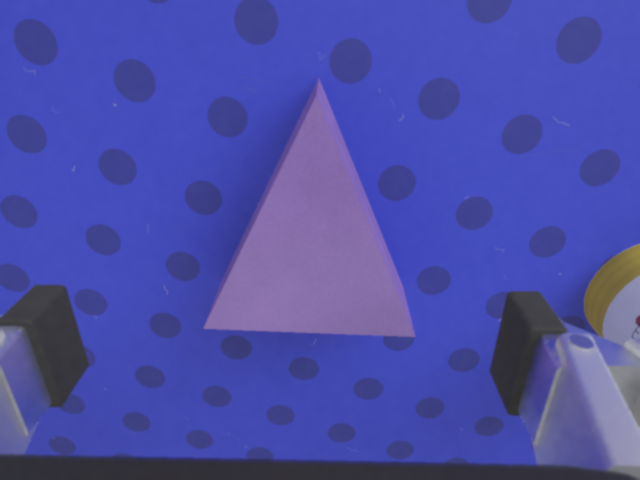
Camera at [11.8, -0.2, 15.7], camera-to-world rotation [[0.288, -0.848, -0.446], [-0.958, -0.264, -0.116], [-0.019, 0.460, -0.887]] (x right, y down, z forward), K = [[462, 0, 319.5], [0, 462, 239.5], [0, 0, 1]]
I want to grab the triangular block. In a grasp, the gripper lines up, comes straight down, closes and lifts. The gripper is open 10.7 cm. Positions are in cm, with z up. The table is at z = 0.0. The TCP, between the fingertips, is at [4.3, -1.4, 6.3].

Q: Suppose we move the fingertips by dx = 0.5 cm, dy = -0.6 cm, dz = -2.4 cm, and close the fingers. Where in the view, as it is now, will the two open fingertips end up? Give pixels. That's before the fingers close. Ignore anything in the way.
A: [137, 267] and [496, 271]

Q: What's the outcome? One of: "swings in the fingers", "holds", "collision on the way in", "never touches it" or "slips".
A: never touches it

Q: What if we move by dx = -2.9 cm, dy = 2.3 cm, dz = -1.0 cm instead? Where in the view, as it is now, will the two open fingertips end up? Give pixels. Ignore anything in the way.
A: [13, 361] and [371, 366]

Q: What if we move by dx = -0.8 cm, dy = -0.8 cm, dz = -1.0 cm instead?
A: [122, 333] and [498, 339]

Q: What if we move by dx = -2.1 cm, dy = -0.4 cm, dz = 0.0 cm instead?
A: [89, 388] and [475, 395]

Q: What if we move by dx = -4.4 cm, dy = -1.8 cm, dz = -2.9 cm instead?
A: [161, 381] and [459, 386]

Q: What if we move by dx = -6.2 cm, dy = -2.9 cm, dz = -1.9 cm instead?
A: [178, 442] and [475, 448]

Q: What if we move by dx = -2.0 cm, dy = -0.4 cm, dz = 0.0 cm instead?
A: [89, 386] and [475, 393]

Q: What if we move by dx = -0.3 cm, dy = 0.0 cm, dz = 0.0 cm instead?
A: [78, 336] and [491, 343]
